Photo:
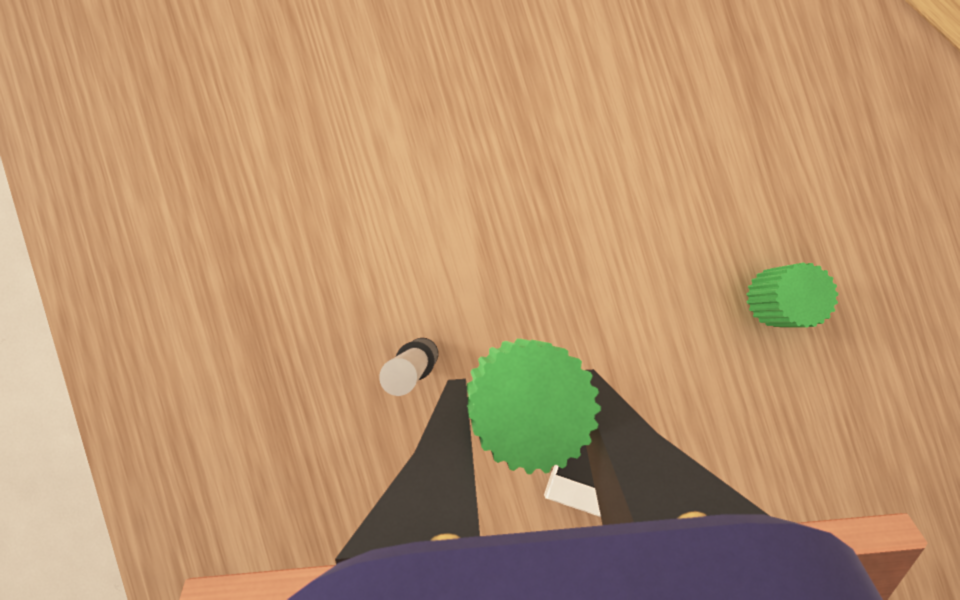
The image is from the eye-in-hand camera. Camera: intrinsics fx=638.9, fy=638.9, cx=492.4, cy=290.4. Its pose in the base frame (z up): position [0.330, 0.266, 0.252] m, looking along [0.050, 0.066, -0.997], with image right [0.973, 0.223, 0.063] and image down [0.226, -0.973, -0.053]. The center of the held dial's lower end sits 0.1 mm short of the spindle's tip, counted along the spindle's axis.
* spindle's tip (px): (398, 377)
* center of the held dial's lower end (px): (521, 393)
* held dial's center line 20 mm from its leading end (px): (532, 404)
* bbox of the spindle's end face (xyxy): [379, 358, 416, 395]
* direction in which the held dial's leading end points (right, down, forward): [-0.06, 0.05, 1.00]
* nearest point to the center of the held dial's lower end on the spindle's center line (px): (398, 377)
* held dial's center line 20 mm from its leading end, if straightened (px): (532, 404)
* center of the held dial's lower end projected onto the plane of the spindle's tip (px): (521, 393)
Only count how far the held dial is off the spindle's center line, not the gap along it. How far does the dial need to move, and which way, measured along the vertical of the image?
3.8 mm toward the top
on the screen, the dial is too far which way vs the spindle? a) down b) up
a
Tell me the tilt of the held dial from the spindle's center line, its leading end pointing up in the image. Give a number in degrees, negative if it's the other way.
0
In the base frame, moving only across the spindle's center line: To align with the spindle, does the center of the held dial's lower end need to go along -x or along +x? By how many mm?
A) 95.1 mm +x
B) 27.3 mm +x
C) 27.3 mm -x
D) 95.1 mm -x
C
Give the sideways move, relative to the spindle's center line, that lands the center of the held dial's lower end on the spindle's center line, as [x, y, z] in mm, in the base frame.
[-27.3, -2.4, 0.0]
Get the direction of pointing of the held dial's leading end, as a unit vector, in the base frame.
[0.00, 0.00, -1.00]
